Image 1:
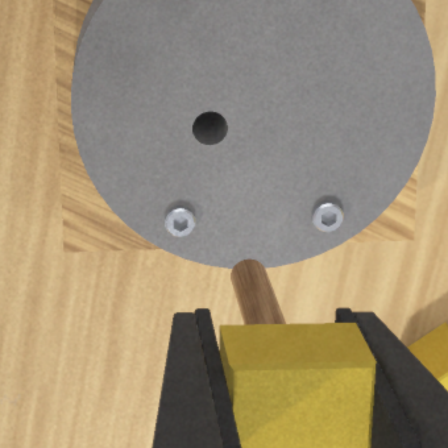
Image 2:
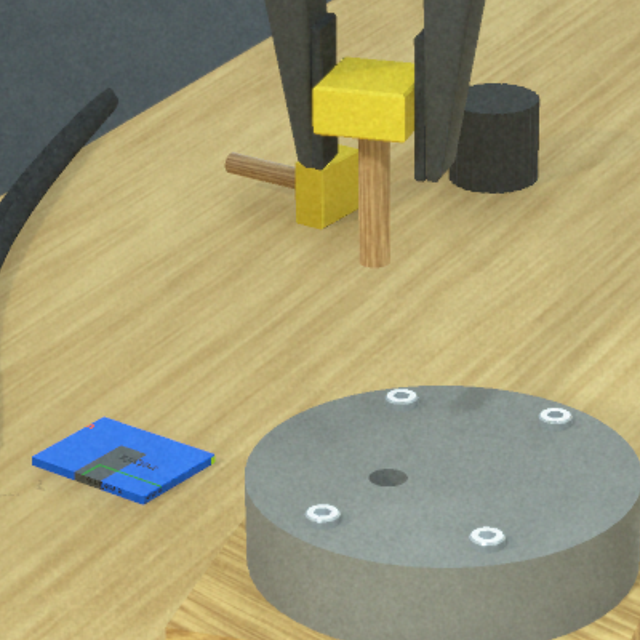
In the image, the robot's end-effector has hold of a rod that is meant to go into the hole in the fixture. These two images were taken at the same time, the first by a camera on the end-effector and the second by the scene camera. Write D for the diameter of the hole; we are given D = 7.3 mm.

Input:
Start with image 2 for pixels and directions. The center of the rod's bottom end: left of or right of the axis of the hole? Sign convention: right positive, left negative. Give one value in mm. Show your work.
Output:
Tip at (374, 261), hole at (388, 477)
Gap along the axis ≈ 47.0 mm
Pushed straight in, it lands at (376, 494)
Its miss has a component of 11.6 px left
Scale that way ≈ 5.38 px/mm
Offset = 11.6 / 5.38 = 2.2 mm
So: -2.2
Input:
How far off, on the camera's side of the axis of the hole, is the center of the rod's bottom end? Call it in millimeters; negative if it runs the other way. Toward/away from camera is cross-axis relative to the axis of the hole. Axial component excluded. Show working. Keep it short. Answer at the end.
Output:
Image 2: tip at (374, 261), hole at (388, 477)
Image 1: tip at (248, 275), hole at (210, 128)
Let g be the gap along the axis, d the offset away from image 2's camera, and s the offset to the right in image 2
s ≈ -2.2 mm
In image 2 it looks 38.5 mm out along the axis: 0.89 g + 0.46 d = 38.5
In image 1 it looks 23.0 mm out along the axis: 0.35 g - 0.93 d + 0.04 s = 23.0
Solving: g = 47.0 mm, d = -7.2 mm
So: 7.2
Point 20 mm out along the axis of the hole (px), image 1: (223, 165)
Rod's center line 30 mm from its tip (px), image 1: (291, 401)
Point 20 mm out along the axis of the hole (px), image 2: (387, 381)
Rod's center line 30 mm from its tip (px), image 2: (373, 103)
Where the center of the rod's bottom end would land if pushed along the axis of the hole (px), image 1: (209, 161)
